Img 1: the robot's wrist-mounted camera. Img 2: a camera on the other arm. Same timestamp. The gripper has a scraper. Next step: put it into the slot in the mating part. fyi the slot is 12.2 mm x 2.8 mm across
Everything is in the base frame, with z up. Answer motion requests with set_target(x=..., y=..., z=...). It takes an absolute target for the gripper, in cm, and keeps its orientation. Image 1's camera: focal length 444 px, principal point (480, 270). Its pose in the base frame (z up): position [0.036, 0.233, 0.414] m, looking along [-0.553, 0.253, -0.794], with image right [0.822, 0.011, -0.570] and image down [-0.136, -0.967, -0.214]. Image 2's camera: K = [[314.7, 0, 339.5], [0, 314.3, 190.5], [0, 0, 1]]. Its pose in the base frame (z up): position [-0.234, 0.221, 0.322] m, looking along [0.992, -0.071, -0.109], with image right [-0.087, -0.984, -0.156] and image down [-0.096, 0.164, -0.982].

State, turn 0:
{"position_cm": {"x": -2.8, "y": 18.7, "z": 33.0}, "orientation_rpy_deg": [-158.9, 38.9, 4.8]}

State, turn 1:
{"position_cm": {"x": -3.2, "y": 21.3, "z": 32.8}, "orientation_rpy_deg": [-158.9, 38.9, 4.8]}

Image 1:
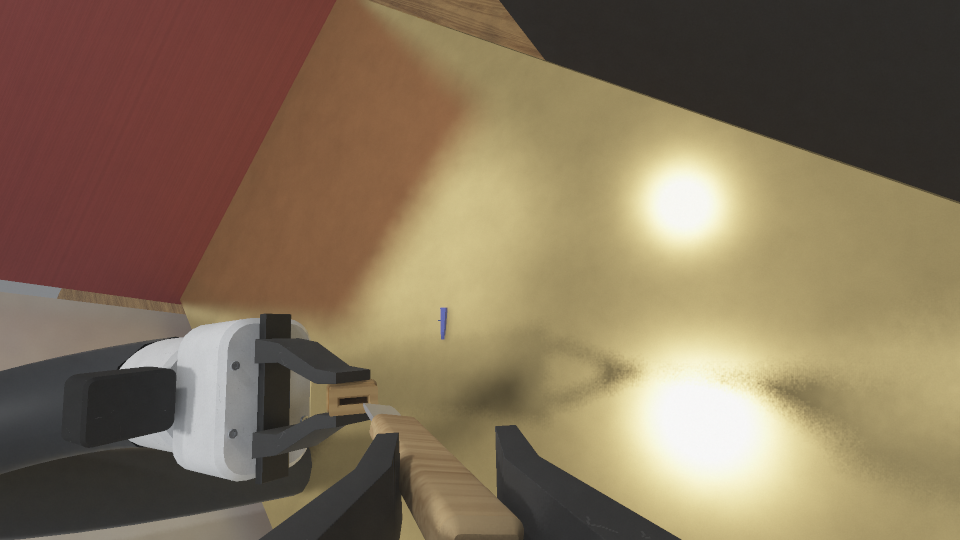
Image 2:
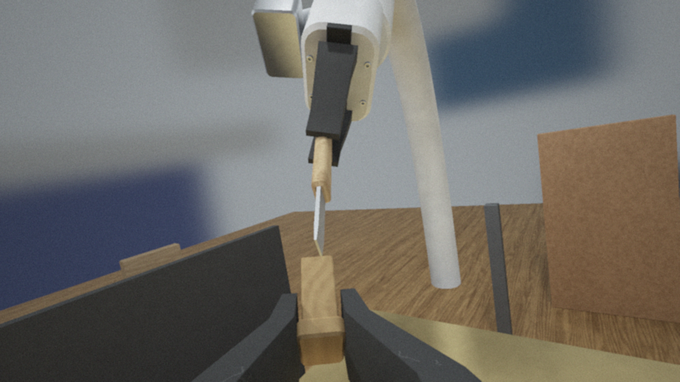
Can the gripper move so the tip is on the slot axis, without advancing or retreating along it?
set_target(x=-3.7, y=21.3, z=33.5)
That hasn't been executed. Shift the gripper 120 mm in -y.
set_target(x=-3.2, y=9.3, z=32.8)
